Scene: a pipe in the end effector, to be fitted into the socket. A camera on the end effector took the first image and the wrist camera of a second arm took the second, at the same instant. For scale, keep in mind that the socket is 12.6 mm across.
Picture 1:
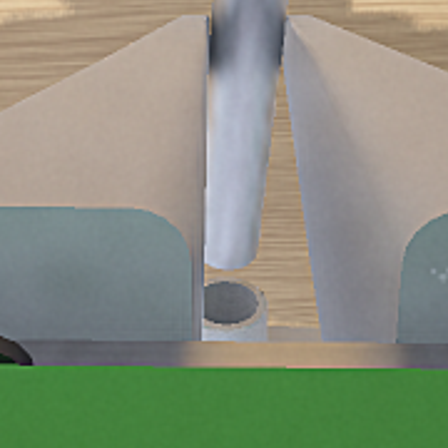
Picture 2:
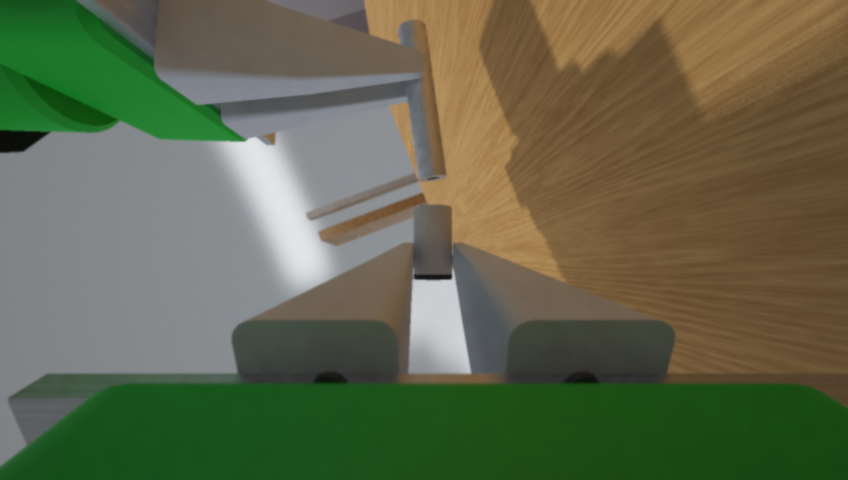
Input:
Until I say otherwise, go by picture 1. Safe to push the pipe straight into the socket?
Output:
No. Swing the pipe's rear end 4 degrees left and 8 degrees away from the camera, pivoting on its tip. Then push it straight in.
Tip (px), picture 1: (225, 246)
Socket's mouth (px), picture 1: (225, 302)
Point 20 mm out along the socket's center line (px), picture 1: (226, 211)
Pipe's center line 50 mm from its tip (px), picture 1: (249, 8)
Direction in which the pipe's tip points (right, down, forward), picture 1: [-0.07, 0.89, 0.44]
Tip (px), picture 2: (432, 178)
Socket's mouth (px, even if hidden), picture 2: (432, 207)
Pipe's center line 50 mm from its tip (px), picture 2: (416, 61)
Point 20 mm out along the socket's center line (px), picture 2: (432, 161)
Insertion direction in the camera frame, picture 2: [0.00, 1.00, -0.06]
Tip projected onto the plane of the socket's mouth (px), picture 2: (432, 207)
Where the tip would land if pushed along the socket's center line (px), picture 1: (225, 302)
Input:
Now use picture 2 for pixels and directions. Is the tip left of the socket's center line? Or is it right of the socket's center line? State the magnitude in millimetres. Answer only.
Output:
0 mm
